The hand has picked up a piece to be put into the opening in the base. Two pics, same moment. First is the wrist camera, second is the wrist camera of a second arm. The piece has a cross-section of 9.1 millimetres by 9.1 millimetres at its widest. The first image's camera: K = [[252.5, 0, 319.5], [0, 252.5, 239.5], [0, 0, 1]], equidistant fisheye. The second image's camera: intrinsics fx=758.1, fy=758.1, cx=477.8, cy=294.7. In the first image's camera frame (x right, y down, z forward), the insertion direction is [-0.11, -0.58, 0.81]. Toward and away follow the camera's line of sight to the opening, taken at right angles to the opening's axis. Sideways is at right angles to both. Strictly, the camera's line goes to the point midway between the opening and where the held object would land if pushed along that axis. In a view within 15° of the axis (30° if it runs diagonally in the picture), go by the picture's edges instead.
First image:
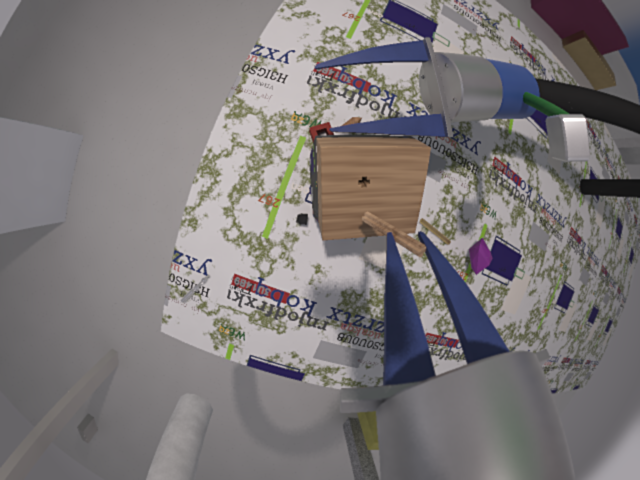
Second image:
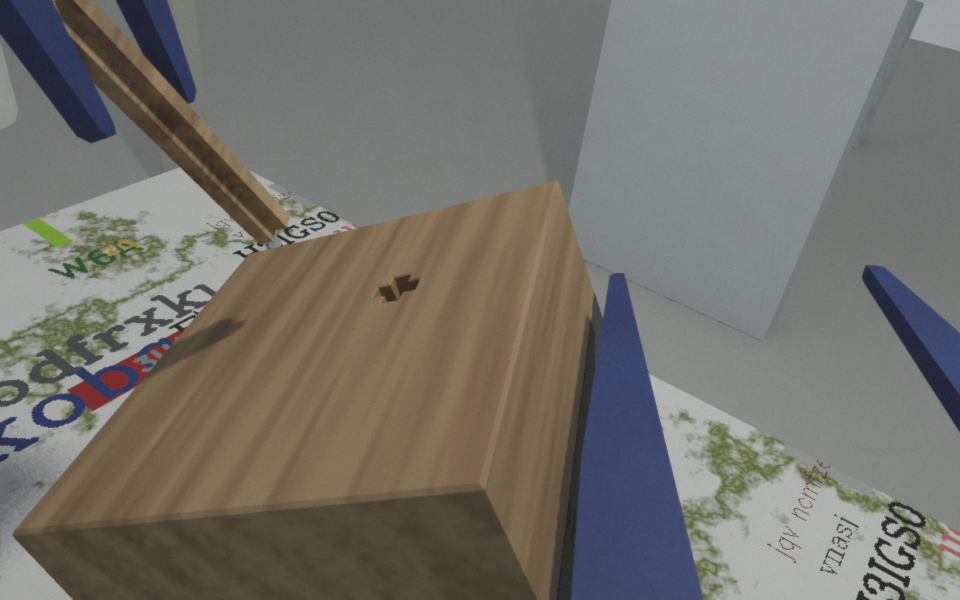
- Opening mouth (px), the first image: [364, 182]
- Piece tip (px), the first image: [366, 216]
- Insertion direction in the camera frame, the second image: [0.33, 0.81, 0.48]
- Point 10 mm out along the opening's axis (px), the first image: [367, 187]

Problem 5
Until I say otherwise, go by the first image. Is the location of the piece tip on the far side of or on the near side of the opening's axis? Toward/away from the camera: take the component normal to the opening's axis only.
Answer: Far side

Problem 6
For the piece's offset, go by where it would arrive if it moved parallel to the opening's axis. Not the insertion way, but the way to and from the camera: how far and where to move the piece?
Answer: 18.1 mm closer to the camera
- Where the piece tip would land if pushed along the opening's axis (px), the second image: [310, 300]
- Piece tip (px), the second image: [269, 225]

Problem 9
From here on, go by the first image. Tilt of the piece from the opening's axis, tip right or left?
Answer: Left

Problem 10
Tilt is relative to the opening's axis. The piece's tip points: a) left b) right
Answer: a
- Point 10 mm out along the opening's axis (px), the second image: [377, 248]
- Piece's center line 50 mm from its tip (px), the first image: [412, 244]
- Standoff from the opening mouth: 19.7 mm
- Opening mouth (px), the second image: [395, 287]
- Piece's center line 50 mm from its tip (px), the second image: [96, 46]
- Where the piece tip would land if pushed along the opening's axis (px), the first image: [360, 205]
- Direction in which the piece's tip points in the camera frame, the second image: [0.33, 0.50, 0.80]
